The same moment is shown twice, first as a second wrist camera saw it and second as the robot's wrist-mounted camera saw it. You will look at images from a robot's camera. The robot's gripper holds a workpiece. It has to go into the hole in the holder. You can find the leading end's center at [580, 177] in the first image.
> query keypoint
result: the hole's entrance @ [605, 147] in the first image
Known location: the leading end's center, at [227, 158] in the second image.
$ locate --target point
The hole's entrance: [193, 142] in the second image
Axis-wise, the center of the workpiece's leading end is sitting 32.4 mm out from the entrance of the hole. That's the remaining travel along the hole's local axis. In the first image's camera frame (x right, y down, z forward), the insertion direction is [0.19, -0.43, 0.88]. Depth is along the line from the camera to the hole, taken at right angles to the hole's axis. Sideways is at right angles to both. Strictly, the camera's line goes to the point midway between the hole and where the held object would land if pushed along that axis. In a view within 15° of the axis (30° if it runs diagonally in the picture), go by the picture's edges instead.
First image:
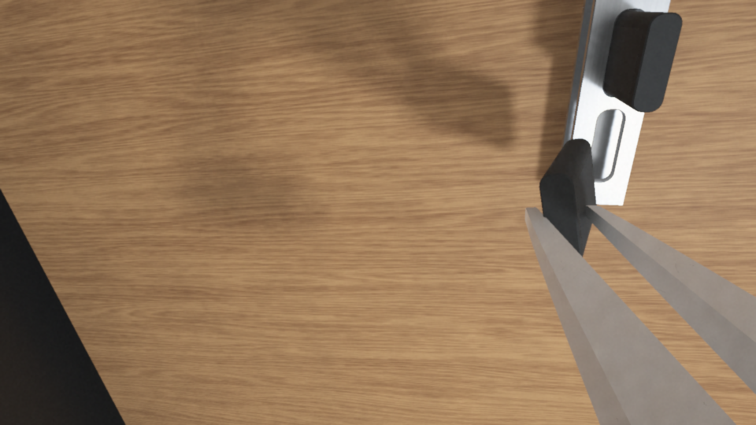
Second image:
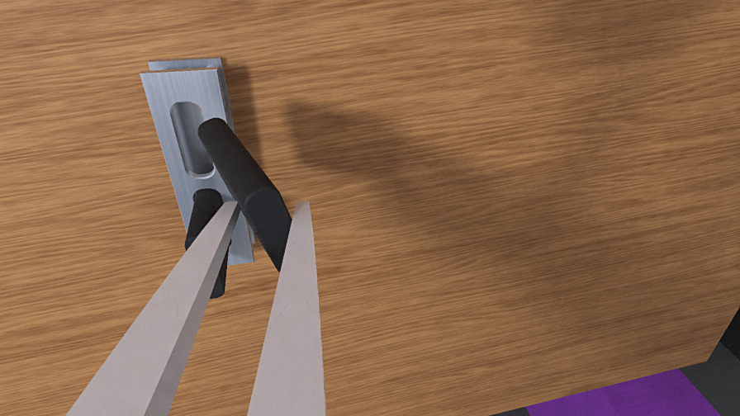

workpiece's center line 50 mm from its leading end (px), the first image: [564, 214]
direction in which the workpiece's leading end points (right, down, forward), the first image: [0.50, -0.36, 0.78]
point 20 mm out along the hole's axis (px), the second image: [188, 161]
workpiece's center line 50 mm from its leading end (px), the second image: [269, 219]
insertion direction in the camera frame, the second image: [-0.20, -0.56, 0.81]
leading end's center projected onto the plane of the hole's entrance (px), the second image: [231, 127]
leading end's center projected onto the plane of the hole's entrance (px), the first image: [566, 156]
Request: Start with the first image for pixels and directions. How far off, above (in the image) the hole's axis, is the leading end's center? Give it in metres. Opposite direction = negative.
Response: -0.007
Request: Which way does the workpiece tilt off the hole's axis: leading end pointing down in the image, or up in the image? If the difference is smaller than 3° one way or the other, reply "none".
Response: none
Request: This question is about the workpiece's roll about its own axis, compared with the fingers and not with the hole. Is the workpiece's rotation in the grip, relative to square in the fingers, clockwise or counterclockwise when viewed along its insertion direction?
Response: Counterclockwise
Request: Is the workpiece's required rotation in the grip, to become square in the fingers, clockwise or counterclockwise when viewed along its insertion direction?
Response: Clockwise
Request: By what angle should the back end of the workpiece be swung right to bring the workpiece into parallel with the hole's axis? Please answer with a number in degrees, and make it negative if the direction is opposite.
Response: 20
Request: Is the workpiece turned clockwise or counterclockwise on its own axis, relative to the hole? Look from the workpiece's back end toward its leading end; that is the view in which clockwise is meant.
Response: counterclockwise
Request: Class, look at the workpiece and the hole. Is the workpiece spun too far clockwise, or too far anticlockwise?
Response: anticlockwise
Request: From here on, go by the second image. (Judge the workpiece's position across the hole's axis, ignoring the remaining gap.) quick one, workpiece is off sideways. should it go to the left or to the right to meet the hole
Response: to the left
